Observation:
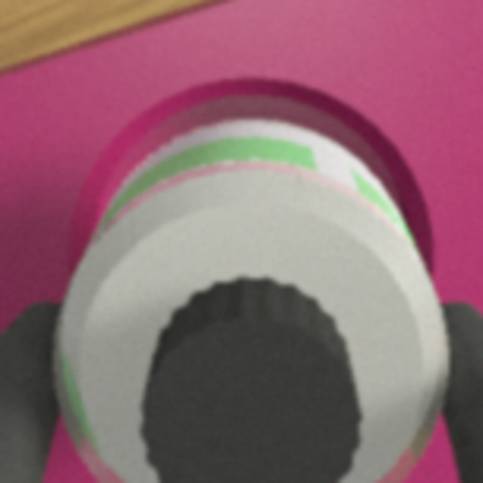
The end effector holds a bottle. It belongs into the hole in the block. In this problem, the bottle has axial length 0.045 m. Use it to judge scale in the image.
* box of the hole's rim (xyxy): [88, 98, 413, 415]
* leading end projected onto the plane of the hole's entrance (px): [251, 248]
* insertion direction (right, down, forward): [0.00, -0.22, 0.97]
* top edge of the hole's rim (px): [251, 98]
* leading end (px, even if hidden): [251, 272]

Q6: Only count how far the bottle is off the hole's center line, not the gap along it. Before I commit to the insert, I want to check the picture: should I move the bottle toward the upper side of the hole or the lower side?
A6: Move it toward the lower side in the picture.

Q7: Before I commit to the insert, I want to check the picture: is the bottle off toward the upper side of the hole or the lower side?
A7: It's off toward the upper side in the picture.

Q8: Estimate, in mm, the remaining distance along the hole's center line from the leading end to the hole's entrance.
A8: Unclear from nearly end-on: roughly 5 to 22 mm. A look from the side would help.
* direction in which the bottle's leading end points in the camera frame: [0.00, -0.22, 0.98]
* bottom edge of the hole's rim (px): [251, 415]
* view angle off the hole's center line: 12.4°
